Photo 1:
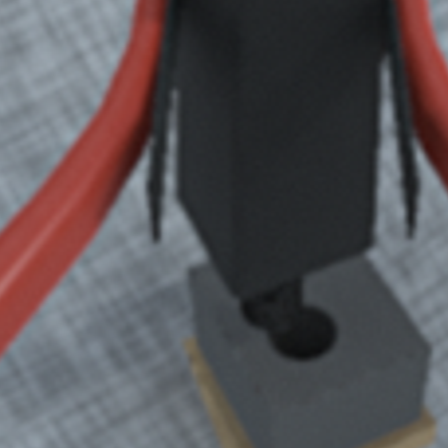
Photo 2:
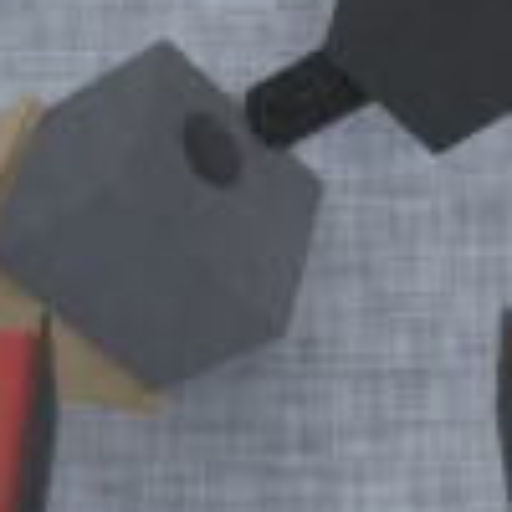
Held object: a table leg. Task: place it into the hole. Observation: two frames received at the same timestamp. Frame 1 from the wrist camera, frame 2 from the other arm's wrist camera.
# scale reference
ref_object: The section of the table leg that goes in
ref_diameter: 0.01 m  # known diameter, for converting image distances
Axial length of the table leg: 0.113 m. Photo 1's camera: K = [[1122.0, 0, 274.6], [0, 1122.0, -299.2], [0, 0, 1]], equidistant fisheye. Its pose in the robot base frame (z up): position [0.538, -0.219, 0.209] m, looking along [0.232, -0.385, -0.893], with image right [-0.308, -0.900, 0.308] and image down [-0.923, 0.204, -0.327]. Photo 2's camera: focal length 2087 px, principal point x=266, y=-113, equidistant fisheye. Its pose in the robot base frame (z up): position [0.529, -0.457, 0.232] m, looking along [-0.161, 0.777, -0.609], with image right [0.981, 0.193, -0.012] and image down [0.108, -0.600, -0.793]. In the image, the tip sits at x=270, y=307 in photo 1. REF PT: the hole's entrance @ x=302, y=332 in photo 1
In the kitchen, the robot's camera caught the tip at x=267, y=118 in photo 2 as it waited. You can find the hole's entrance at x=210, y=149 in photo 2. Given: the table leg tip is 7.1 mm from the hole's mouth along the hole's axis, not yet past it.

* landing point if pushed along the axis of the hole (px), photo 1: x=271, y=330
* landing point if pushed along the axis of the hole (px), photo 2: x=230, y=139
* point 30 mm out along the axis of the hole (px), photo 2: x=377, y=57
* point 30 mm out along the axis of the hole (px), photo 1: x=302, y=223
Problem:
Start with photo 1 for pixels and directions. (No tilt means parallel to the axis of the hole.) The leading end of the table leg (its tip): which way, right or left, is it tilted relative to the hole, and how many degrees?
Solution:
Left, 2°
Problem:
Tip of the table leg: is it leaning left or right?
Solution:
Left.
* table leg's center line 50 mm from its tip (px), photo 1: x=276, y=92
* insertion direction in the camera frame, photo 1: [0.02, 0.90, 0.43]
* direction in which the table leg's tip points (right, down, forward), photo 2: [-0.70, 0.45, 0.56]
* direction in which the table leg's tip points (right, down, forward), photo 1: [-0.02, 0.90, 0.43]
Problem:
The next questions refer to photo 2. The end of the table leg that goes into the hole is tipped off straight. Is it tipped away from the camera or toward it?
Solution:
away
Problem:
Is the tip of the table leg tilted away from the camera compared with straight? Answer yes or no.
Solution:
yes
